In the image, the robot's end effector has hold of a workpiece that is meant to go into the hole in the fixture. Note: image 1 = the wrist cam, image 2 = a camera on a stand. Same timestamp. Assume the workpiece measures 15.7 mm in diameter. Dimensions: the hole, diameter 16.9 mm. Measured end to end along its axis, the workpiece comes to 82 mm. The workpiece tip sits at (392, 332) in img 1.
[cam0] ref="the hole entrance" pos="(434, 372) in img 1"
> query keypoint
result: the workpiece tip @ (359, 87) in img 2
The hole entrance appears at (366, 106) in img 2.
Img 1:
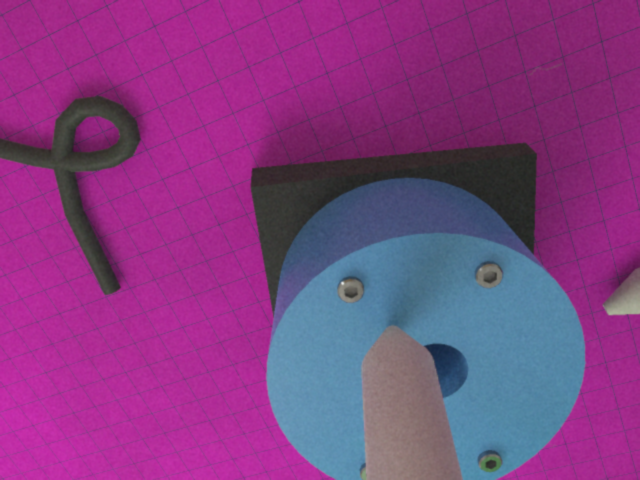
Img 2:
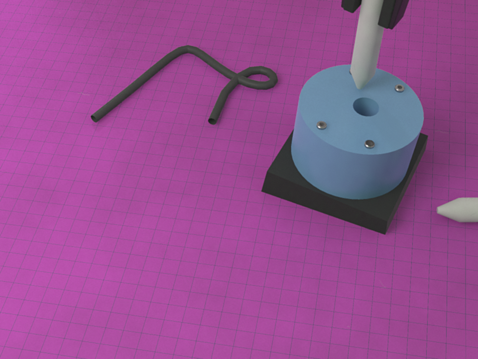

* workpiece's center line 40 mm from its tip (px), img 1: (411, 460)
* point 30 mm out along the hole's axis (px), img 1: (463, 463)
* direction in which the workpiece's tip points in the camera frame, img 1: [0.04, -0.40, 0.91]
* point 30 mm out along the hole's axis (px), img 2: (375, 72)
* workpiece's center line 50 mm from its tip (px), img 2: (370, 26)
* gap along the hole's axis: 1 mm
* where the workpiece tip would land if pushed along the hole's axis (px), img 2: (359, 88)
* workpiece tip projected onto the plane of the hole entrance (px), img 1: (391, 329)

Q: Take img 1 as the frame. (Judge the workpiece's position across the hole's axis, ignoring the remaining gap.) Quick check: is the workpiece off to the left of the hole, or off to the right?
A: It's off to the left.

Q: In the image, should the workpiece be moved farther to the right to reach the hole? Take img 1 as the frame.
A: Yes

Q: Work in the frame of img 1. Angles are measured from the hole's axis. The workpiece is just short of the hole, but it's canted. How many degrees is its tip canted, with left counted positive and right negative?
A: -2°

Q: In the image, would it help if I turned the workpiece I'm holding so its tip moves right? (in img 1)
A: No

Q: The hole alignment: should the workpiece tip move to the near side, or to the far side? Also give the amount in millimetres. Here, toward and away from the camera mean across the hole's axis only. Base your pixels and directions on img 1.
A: far side, 15 mm

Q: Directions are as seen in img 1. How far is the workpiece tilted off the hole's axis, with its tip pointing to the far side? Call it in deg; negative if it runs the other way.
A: 0
